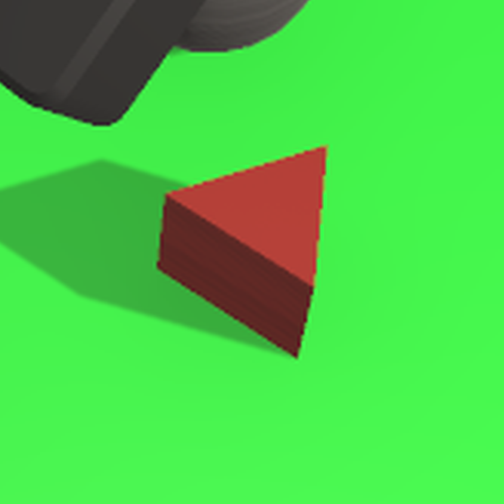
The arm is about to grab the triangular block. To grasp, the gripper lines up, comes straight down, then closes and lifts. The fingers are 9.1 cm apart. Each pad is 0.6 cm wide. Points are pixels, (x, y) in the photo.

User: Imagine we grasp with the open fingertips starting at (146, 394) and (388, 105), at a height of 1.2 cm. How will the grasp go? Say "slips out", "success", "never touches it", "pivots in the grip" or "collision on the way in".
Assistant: success
